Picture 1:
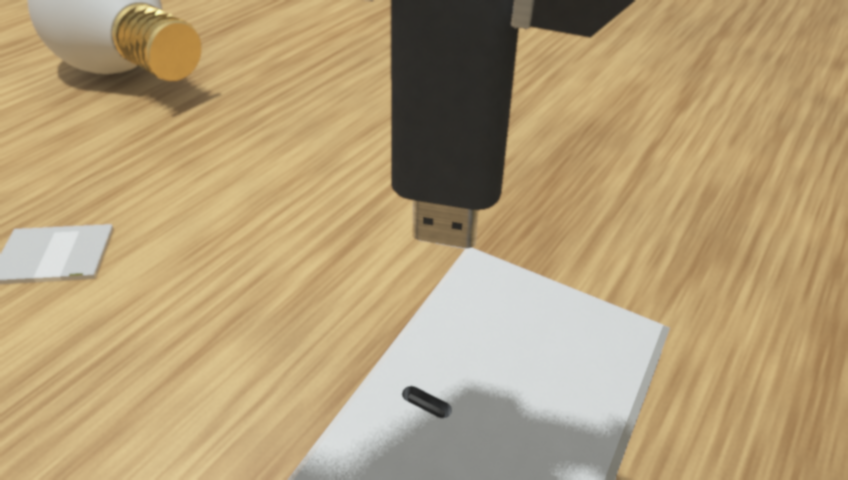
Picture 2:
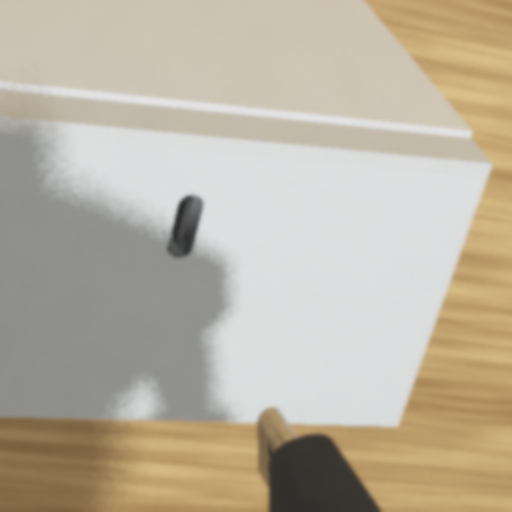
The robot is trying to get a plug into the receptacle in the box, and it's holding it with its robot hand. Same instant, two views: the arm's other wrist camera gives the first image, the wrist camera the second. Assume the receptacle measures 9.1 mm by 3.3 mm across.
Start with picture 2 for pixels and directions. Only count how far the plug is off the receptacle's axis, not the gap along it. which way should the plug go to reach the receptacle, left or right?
left
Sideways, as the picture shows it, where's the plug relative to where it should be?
Too far right
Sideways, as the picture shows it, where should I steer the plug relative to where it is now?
Further left
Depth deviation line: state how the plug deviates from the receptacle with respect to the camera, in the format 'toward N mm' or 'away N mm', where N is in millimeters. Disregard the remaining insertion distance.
away 1.1 mm
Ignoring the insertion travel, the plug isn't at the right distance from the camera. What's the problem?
It's too far from the camera.
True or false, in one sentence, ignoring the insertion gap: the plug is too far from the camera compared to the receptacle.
True, it is too far from the camera.
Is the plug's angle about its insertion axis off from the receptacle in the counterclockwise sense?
Yes.
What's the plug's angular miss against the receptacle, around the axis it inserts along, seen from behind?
14 degrees counterclockwise
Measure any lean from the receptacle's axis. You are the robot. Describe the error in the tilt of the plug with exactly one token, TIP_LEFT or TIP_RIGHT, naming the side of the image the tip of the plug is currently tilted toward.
TIP_LEFT
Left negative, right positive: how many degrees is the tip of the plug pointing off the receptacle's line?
-9°
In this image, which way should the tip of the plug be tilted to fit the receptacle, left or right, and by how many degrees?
Right, 9 degrees
